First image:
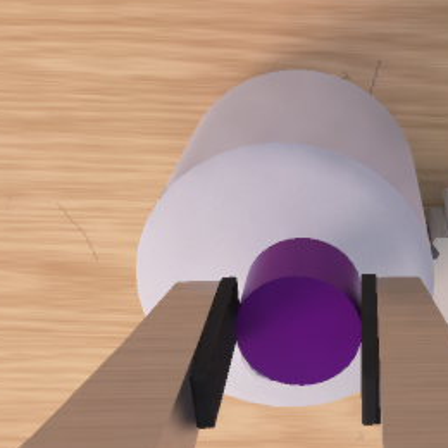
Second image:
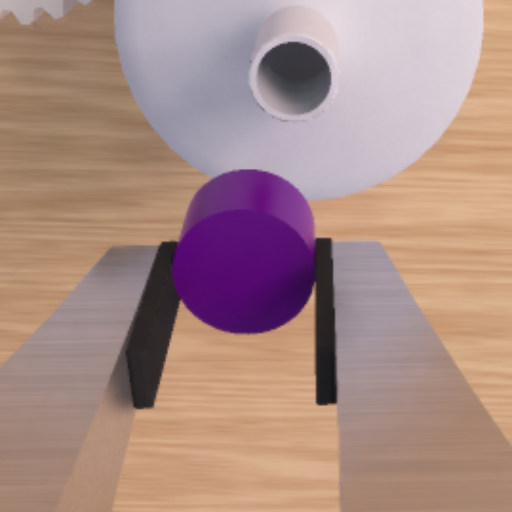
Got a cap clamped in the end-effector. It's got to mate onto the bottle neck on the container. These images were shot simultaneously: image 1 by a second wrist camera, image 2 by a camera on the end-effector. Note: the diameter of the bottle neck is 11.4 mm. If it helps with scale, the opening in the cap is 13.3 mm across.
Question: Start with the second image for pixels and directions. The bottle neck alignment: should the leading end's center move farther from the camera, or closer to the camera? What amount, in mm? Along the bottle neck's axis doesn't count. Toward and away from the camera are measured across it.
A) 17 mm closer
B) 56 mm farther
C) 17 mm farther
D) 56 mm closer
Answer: A

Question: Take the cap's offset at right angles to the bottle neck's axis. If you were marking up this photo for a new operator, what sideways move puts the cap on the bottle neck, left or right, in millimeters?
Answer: Right, 3 mm

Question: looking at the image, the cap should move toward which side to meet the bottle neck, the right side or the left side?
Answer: the right side

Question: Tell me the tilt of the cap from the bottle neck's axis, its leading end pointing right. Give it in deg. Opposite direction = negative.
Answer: -1

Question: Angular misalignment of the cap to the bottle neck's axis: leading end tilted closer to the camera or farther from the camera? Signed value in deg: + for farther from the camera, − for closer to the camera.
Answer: 0
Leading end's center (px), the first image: (303, 289)
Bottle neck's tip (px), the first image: (276, 356)
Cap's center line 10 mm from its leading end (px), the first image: (299, 325)
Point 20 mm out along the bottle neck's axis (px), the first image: (264, 435)
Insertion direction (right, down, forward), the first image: [-0.02, -0.47, 0.88]
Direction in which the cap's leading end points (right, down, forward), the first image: [-0.01, -0.47, 0.88]
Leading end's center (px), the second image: (250, 228)
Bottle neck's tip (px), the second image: (293, 79)
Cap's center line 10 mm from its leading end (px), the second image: (244, 266)
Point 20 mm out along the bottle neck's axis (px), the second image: (287, 134)
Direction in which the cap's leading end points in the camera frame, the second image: [-0.01, -0.47, 0.88]
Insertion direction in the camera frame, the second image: [0.00, -0.46, 0.89]
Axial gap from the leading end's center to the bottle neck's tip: 9 mm
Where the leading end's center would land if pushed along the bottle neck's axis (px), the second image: (255, 200)
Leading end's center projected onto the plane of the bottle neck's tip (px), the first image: (306, 262)

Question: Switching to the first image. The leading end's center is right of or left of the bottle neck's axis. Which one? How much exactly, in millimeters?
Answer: Right, 3 mm
